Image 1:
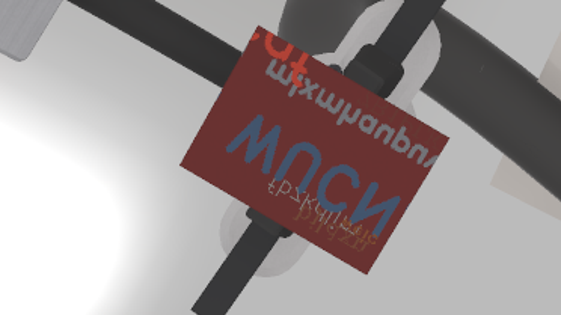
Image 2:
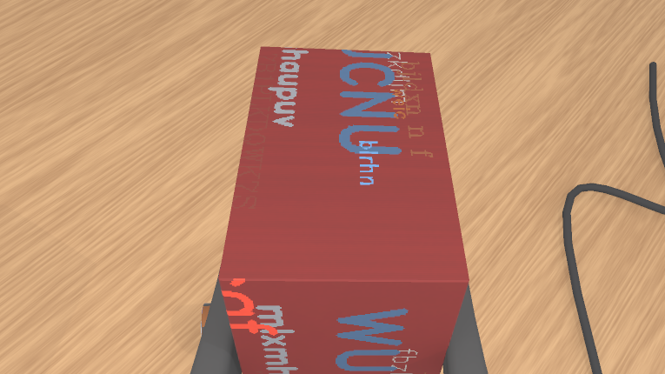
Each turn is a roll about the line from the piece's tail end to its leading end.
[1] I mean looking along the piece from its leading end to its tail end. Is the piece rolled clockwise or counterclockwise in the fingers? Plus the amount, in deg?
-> counterclockwise, 5 degrees
